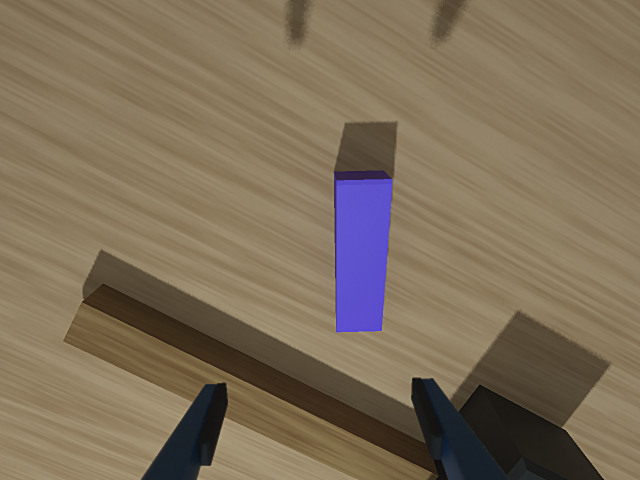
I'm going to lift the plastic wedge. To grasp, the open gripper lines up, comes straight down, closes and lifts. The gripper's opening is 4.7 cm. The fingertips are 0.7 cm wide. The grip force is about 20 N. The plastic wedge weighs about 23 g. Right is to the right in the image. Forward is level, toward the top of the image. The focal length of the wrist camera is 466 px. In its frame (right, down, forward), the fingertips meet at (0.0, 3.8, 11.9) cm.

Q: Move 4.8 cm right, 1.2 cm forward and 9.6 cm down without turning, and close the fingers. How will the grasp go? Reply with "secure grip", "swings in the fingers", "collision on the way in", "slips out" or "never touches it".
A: collision on the way in
